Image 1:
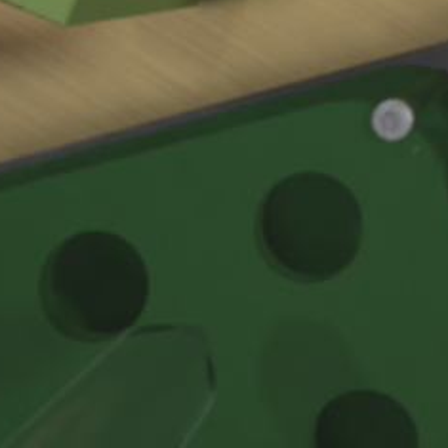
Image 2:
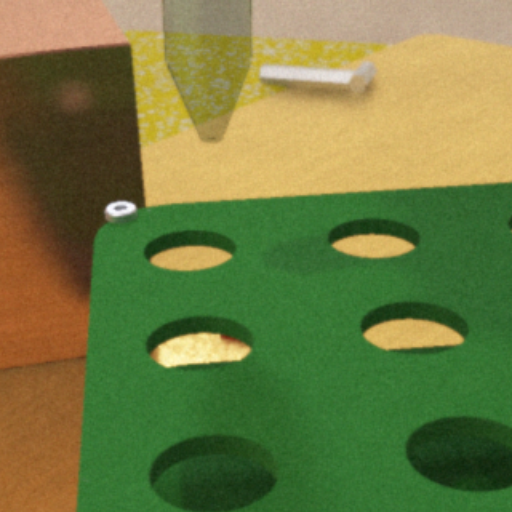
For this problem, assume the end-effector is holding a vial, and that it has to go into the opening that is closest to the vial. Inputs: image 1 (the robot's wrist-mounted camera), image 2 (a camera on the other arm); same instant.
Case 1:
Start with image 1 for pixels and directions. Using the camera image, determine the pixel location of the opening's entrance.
[308, 227]

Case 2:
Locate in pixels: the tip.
[195, 337]

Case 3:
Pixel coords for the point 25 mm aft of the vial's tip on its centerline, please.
[107, 438]

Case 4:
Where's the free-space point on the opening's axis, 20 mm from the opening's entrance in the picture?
[260, 272]

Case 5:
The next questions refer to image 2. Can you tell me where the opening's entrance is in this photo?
[189, 249]

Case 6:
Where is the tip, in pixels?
[211, 140]

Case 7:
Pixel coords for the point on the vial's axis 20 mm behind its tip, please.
[207, 19]

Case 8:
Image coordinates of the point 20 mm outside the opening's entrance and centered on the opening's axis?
[183, 150]

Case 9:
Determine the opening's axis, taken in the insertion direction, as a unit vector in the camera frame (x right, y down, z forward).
[0.03, 0.80, 0.60]

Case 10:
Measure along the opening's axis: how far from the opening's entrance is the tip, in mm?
24.6 mm

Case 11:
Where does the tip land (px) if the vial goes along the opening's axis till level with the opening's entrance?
[217, 266]

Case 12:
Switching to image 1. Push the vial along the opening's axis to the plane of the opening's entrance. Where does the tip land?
[265, 270]

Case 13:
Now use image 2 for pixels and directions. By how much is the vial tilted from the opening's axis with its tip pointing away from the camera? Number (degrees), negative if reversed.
-5

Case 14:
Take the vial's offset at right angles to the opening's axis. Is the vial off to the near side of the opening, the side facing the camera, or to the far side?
near

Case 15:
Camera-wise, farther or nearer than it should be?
Nearer

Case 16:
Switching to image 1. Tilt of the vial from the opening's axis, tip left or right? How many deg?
Left, 5 degrees
